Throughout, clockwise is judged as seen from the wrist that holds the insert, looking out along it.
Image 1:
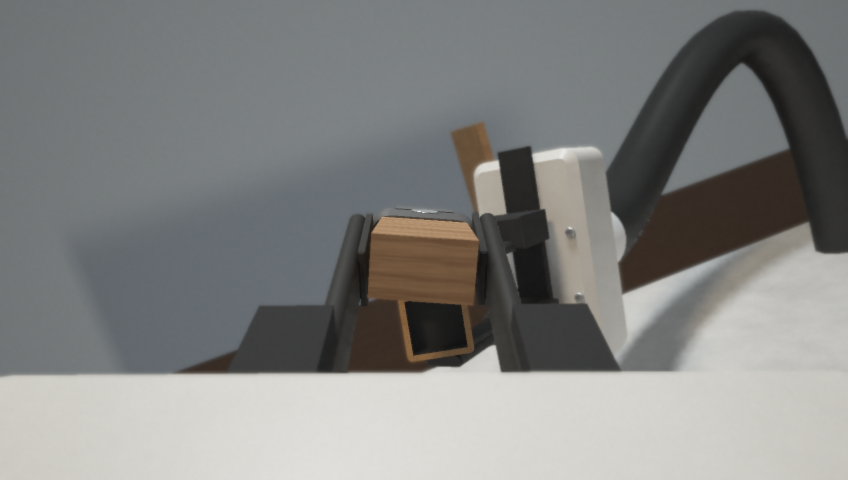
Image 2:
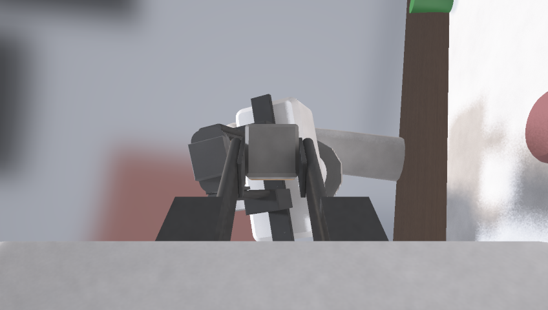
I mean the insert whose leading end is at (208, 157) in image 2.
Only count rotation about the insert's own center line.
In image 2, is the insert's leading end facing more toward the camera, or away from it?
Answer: Toward
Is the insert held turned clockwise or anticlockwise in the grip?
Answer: Clockwise
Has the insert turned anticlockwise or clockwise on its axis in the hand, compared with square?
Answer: Clockwise
